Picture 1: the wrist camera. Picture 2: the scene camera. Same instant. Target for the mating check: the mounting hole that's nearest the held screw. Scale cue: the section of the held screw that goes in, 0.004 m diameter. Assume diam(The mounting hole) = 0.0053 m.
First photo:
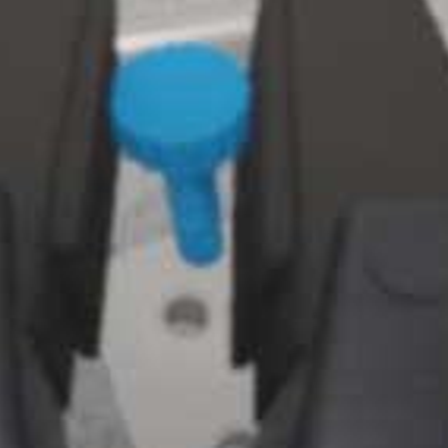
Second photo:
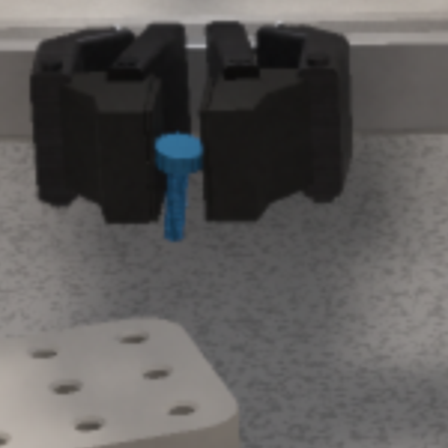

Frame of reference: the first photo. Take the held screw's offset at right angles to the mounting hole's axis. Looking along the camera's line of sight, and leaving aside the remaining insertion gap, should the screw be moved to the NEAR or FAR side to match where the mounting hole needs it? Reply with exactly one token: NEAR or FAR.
FAR
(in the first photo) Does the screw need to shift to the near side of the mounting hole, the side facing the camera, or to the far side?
far
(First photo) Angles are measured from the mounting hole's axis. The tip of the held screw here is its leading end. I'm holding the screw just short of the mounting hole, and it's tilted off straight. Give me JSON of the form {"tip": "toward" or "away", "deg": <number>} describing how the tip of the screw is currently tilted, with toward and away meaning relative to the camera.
{"tip": "toward", "deg": 9}
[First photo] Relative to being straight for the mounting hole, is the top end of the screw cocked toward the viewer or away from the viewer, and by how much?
Away from the viewer, 9°
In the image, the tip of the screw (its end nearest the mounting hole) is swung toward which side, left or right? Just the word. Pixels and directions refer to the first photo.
right
